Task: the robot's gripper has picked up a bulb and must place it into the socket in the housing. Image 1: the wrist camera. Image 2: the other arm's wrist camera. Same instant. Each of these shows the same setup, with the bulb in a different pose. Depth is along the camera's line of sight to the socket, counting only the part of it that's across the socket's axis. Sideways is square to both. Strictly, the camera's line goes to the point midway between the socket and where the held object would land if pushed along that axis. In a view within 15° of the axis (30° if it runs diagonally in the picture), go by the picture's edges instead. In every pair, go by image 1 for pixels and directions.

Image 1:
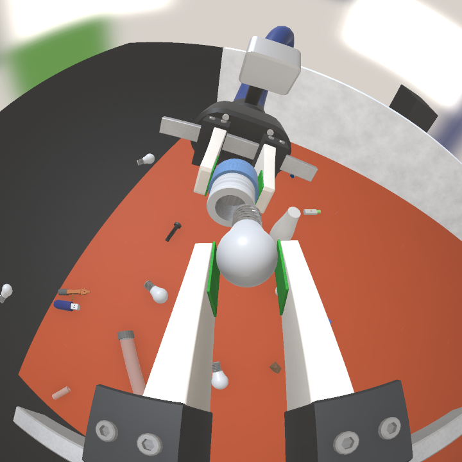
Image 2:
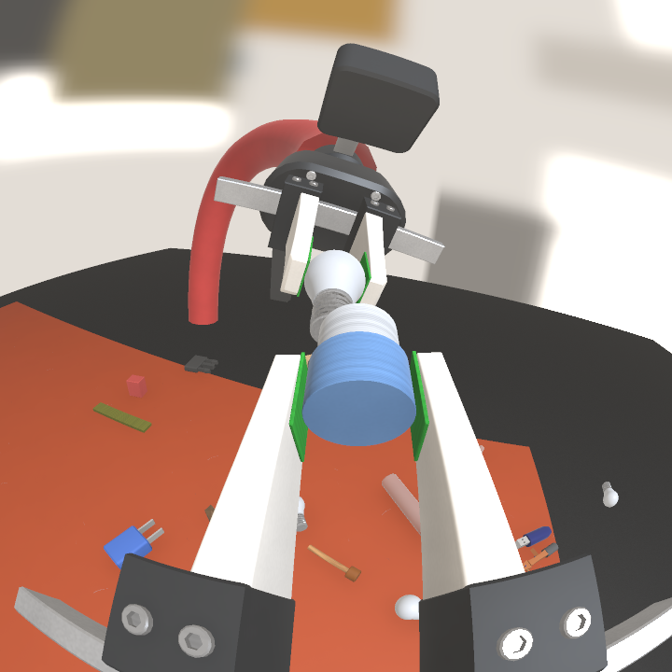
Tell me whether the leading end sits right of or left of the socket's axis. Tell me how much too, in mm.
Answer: 7.1 mm right

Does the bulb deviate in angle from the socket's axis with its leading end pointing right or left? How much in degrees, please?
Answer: 1.1° left

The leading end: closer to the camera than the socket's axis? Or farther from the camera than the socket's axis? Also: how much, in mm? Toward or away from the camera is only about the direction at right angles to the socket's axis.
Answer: 1.8 mm farther
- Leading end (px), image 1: [247, 215]

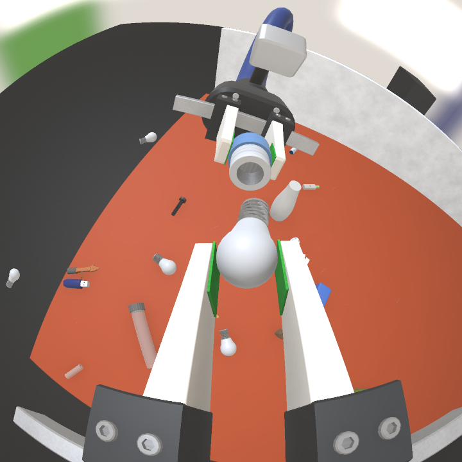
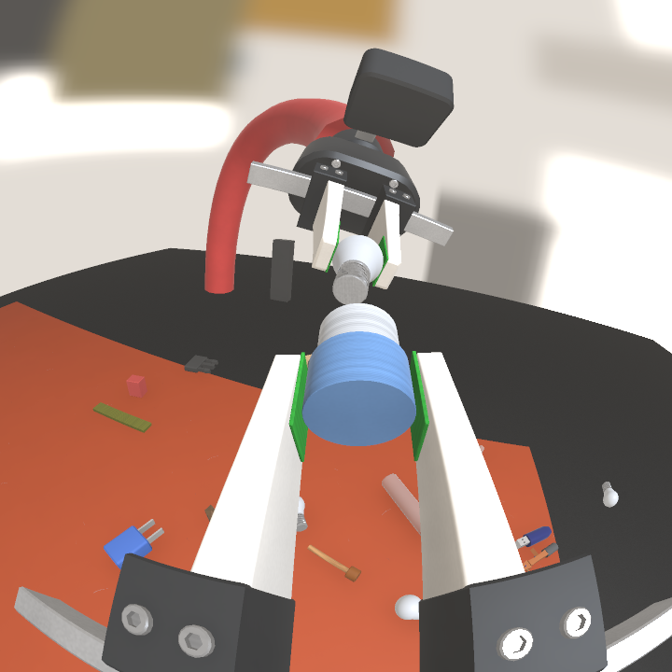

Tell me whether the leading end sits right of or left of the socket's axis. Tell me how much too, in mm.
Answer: 1.8 mm right

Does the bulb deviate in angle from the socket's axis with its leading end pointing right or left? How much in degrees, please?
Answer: 7.1° right

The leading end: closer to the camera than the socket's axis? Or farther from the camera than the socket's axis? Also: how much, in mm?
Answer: 2.1 mm farther
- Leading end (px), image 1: [255, 208]

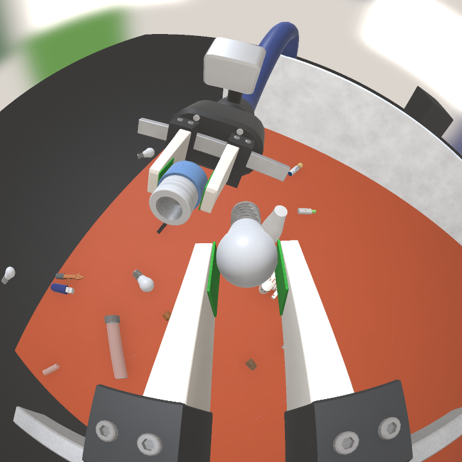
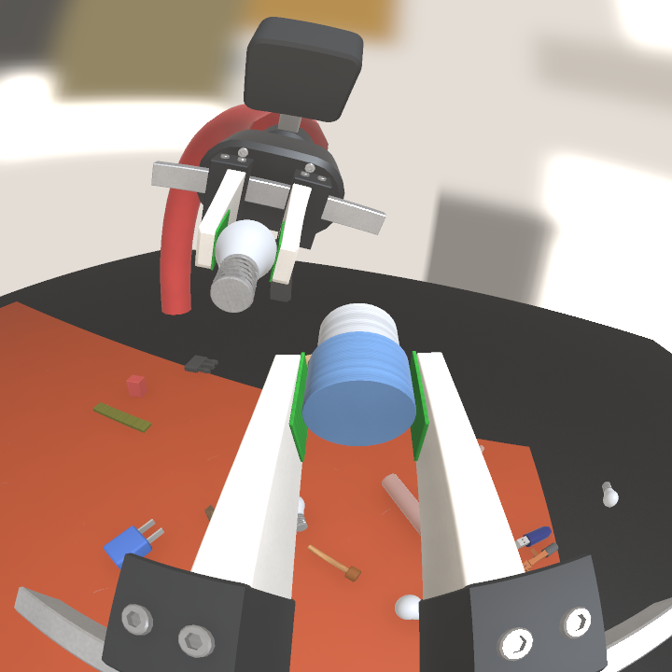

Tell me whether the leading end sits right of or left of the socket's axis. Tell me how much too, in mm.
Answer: 31.3 mm right

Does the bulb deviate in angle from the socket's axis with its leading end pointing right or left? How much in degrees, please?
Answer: 6.1° left

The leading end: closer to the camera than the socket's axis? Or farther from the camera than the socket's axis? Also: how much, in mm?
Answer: 15.5 mm closer
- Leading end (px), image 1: [245, 212]

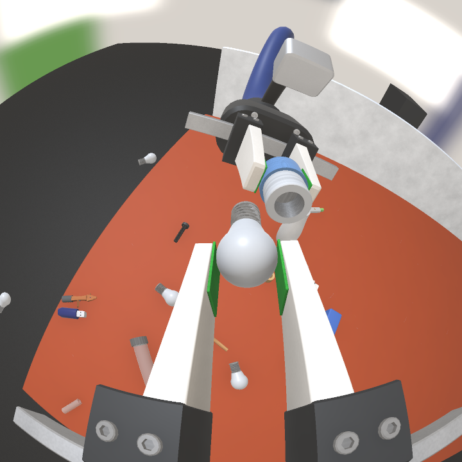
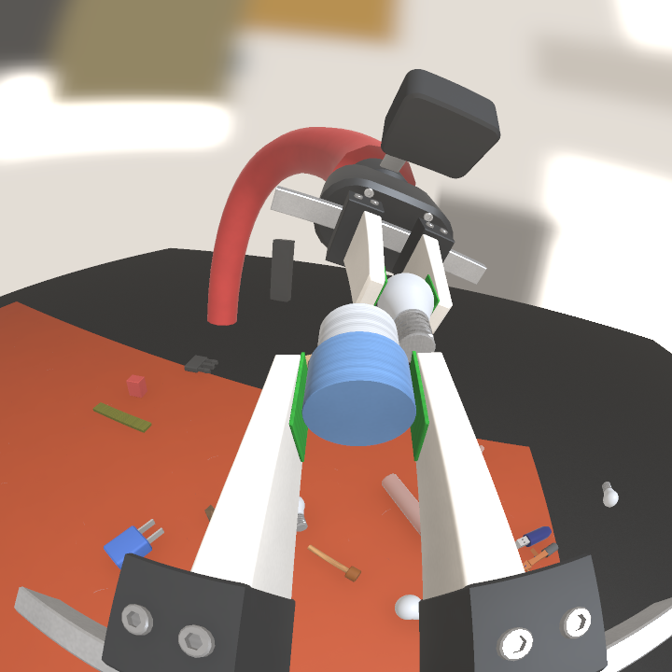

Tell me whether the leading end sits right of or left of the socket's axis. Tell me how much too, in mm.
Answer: 18.7 mm left

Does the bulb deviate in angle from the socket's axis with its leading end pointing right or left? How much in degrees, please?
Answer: 0.0°
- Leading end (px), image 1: [245, 212]
